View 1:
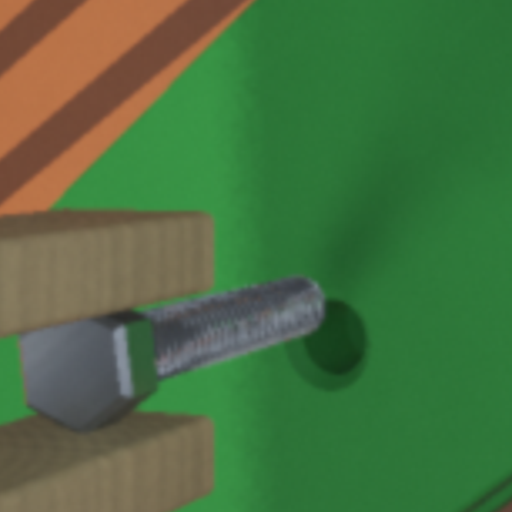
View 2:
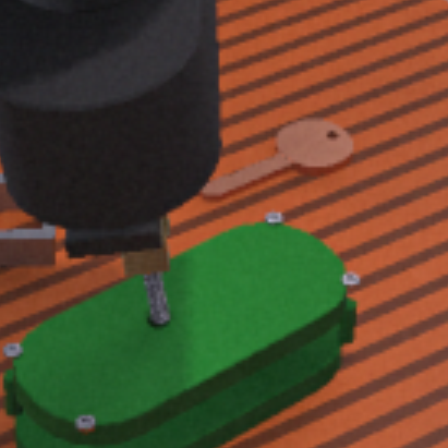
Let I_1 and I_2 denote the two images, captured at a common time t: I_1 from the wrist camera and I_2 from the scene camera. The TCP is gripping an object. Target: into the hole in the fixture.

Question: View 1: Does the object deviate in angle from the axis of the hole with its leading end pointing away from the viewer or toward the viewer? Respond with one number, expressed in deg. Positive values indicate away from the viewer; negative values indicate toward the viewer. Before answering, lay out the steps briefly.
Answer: Leading end at (300,304)
30 mm back along its center line: (103,358)
If it were straight, that would be at (41,375)
The difference has a component of 59.4 px toward the viewer
At about 11.48 px/mm, that's 59.4 / 11.48 = 5.2 mm
Its tail end leans asin(5.2 / 30) = 10° that way, so its leading end points away from the viewer
Answer: 10
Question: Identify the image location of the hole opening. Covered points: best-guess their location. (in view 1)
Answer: (326,339)
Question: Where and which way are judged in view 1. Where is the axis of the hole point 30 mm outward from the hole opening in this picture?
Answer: (78,416)
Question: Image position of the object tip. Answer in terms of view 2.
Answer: (161,317)
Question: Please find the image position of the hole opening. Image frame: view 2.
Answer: (158,317)
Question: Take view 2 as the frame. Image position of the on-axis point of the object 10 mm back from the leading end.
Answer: (155,291)
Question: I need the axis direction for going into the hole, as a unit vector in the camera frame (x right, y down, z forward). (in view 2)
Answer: [-0.03, 0.85, 0.52]
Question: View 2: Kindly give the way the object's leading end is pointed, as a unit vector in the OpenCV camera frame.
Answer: [0.13, 0.82, 0.56]
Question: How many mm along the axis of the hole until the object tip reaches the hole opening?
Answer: 2.8 mm
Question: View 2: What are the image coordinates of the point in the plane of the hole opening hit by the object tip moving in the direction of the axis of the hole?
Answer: (160,325)
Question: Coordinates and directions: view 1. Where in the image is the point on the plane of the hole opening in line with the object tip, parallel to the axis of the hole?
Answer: (319,299)
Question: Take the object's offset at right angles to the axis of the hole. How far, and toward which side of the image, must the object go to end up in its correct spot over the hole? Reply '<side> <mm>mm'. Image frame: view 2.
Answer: left 0.7mm
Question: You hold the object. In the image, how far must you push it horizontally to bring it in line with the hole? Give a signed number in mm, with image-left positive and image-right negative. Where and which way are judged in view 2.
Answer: +0.7 mm
